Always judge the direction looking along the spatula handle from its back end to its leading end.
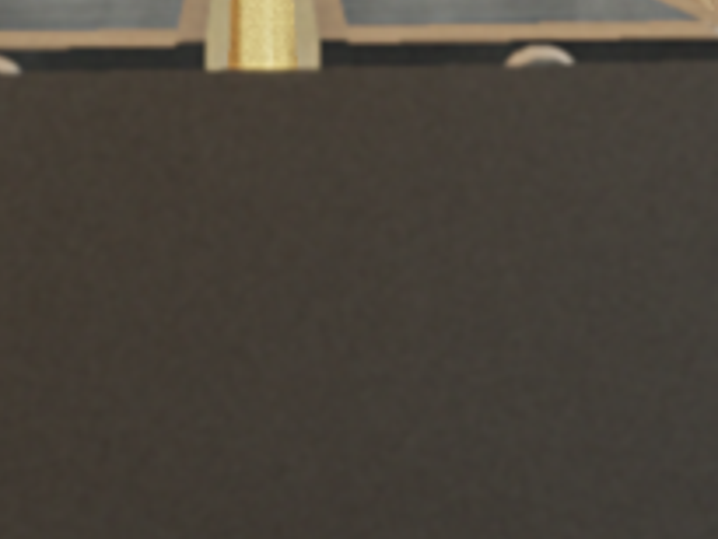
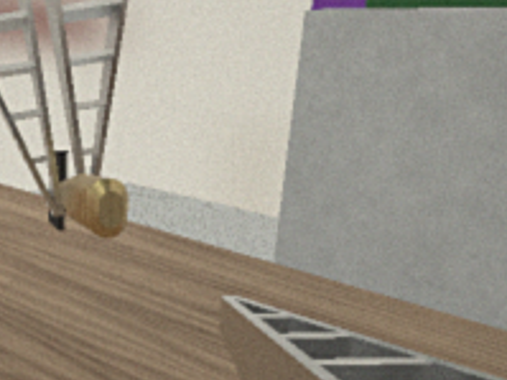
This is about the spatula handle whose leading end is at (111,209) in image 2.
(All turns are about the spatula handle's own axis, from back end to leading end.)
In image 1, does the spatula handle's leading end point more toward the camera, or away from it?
Away
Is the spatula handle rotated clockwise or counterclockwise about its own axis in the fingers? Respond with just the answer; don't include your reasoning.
Counterclockwise
